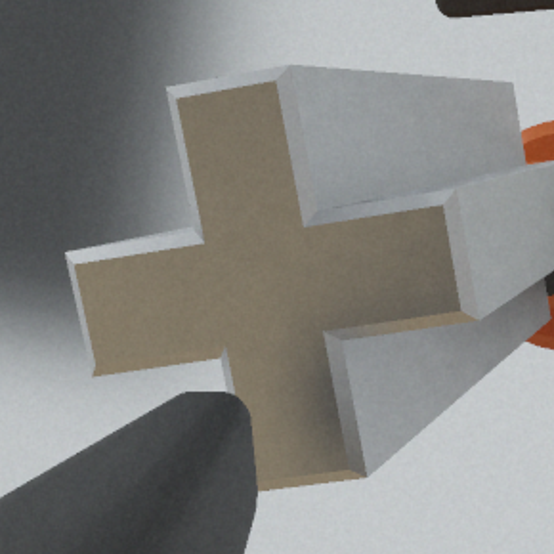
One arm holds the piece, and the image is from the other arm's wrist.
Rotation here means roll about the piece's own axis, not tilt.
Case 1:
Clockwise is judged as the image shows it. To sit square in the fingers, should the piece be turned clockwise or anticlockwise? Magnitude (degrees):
5.5° clockwise
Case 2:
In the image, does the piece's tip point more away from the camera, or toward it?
toward
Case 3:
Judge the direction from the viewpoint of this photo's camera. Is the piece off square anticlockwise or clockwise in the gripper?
anticlockwise
